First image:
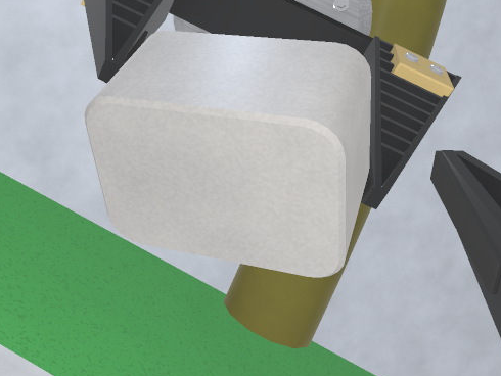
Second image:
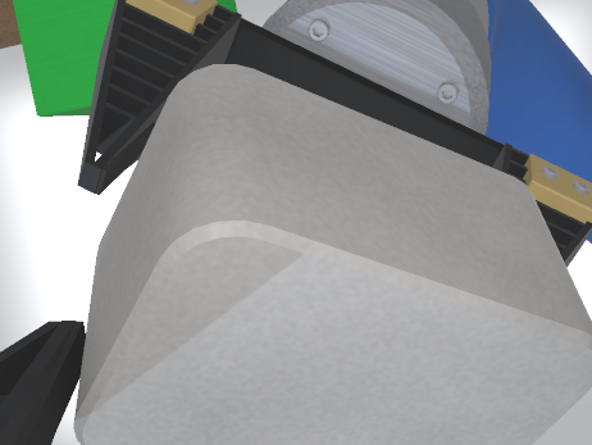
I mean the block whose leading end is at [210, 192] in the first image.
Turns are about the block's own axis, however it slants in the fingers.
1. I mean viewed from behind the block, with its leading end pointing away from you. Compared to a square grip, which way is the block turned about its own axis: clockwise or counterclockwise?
Clockwise
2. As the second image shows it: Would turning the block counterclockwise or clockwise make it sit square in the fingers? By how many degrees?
29° counterclockwise
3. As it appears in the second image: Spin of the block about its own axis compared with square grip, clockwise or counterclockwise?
Clockwise
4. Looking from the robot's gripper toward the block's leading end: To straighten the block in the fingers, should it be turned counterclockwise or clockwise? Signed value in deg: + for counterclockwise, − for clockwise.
29
